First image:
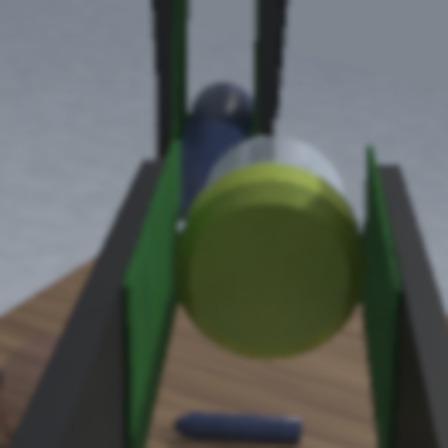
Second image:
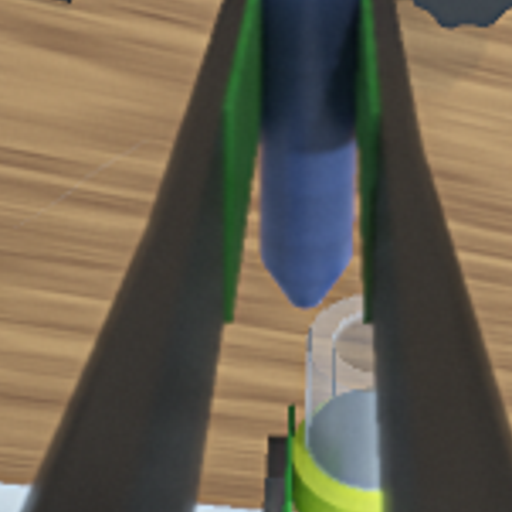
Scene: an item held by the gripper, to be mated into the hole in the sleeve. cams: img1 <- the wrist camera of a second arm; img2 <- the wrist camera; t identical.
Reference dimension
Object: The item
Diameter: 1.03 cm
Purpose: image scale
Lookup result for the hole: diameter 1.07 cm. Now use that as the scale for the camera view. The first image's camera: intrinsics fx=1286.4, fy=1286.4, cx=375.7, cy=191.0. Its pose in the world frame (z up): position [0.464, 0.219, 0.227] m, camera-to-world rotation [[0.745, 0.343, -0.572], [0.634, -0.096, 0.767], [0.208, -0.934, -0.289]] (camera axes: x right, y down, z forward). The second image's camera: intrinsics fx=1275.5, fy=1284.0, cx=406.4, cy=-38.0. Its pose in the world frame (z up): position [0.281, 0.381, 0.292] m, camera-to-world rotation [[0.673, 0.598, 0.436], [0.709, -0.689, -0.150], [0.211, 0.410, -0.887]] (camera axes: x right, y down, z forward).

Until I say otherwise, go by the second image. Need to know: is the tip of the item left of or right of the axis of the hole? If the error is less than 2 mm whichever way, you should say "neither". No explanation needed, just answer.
Left

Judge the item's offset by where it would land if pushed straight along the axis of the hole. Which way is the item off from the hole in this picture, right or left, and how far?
Left, 9 mm

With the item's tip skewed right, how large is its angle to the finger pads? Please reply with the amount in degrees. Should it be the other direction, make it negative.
0

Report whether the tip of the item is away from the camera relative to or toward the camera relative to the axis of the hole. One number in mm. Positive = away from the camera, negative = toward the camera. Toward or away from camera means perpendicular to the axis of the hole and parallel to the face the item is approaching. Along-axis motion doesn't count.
+2

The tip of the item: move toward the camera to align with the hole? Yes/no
Yes
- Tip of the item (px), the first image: (203, 208)
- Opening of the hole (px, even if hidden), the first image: (274, 204)
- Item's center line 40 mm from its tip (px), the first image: (221, 123)
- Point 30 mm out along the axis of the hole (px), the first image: (277, 138)
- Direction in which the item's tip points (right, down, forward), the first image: [0.06, 0.31, -0.95]
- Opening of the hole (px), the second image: (380, 340)
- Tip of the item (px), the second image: (305, 297)
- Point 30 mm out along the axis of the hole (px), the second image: (391, 111)
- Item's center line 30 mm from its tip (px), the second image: (309, 64)
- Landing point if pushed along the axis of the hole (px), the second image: (305, 327)
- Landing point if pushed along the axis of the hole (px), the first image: (200, 220)

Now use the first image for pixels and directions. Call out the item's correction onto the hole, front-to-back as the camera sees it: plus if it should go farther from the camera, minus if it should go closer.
-3 mm

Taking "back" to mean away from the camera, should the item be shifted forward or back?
forward
